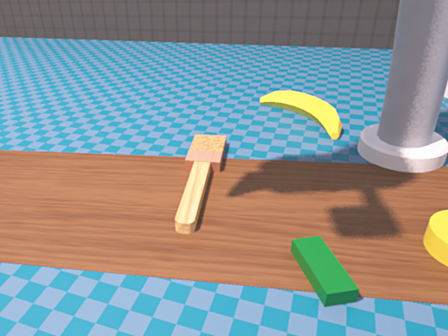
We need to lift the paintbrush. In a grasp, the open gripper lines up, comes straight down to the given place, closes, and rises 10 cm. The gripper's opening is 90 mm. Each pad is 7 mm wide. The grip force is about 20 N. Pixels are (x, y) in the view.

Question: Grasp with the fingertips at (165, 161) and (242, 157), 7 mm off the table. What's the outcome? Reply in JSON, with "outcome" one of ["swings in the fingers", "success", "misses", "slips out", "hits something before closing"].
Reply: {"outcome": "success"}
